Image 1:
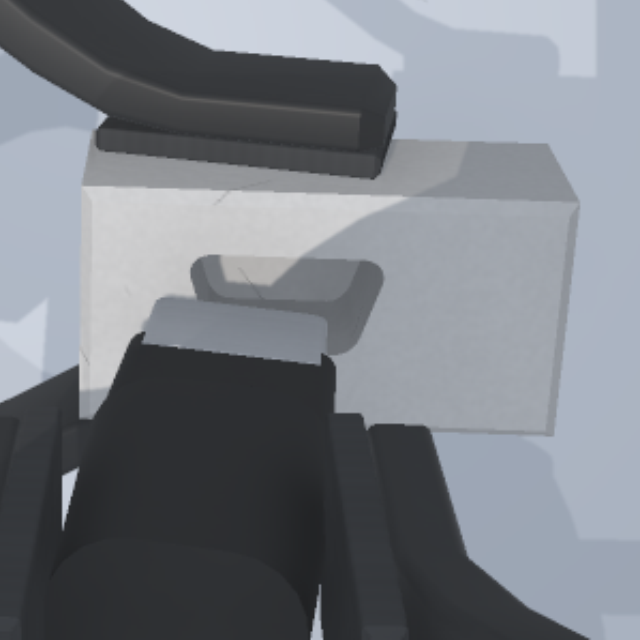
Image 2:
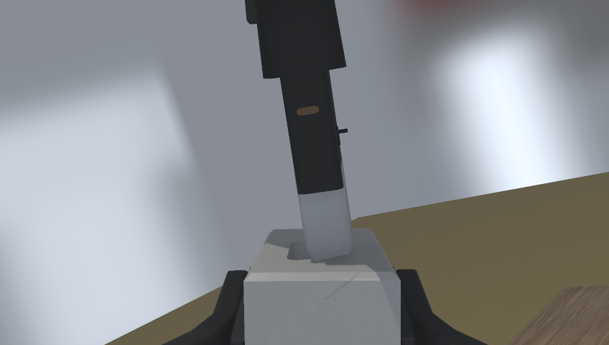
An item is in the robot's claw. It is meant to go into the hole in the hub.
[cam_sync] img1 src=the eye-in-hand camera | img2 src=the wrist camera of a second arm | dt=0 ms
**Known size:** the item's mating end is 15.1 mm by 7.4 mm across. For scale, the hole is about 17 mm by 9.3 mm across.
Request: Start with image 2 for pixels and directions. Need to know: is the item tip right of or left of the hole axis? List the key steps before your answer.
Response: Tip at (332, 247), hole at (315, 249)
Gap along the axis ≈ 1.1 mm
Pushed straight in, it lands at (332, 254)
Its miss has a component of 17.1 px right
Scale that way ≈ 5.78 px/mm
Offset = 17.1 / 5.78 = 3.0 mm
Answer: Right
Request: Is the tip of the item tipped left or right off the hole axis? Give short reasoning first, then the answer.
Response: Tip at (332, 247)
30 mm back along its center line: (305, 69)
If it were straight, that would be at (330, 68)
The difference has a component of 24.7 px left
At about 6.09 px/mm, that's 24.7 / 6.09 = 4.1 mm
Its tail end leans asin(4.1 / 30) = 8° that way, so its tip points right
Answer: Right
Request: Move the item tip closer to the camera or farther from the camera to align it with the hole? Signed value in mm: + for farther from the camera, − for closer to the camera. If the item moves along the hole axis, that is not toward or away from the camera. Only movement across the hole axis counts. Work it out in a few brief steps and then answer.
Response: Image 2: tip at (332, 247), hole at (315, 249)
Image 1: tip at (238, 340), hole at (285, 305)
Let g be the gap along the axis, d the offset away from image 2's camera, and s the offset to the right in image 2
s ≈ 3.0 mm
In image 2 it looks 0.4 mm out along the axis: 0.98 g + 0.19 d = 0.4
In image 1 it looks -4.4 mm across the axis (right is positive): 0.99 d - 0.14 s = -4.4
Solving: g = 1.2 mm, d = -4.0 mm
Answer: 4.0
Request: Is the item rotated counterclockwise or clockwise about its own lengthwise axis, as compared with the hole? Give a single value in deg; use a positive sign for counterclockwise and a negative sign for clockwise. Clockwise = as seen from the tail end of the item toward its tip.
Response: -3
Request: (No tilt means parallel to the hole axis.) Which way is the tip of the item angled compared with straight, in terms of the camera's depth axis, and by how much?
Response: Away from the camera, 5°
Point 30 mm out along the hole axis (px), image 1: (302, 484)
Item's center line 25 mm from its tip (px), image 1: (215, 446)
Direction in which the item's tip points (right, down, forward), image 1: [0.13, -0.19, 0.97]
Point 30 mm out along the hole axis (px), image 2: (313, 78)
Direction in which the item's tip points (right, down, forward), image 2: [0.15, 0.98, 0.14]
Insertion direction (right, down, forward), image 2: [0.01, 1.00, 0.06]
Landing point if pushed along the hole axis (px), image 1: (238, 334)
